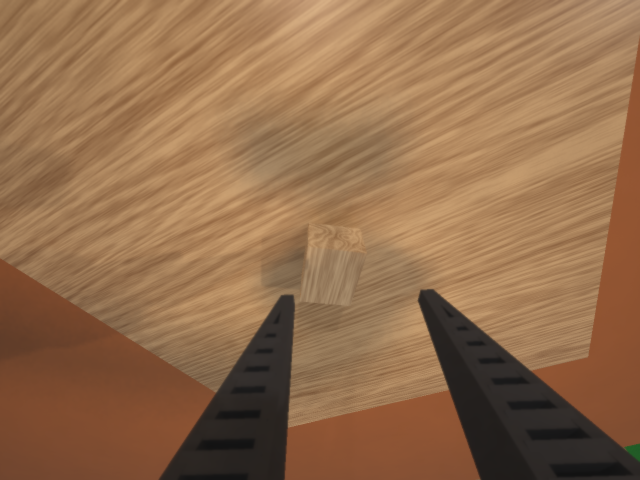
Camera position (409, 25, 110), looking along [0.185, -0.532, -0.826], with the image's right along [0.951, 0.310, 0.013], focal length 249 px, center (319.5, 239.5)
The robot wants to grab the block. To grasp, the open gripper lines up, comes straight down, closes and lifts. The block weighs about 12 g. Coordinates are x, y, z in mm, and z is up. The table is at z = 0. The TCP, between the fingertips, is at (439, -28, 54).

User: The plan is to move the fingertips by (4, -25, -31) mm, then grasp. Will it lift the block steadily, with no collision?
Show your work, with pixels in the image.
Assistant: Open fingertips: (293, 286) and (376, 283)
Their height above the table: 23 mm
Way in: clear.
Between the pads: nothing. They close 2 mm short of it.
Answer: No

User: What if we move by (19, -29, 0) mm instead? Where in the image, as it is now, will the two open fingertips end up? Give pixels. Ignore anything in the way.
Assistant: (320, 357) and (421, 354)

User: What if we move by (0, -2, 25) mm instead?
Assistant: (284, 384) and (449, 379)

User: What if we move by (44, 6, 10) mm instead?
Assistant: (434, 338) and (565, 334)
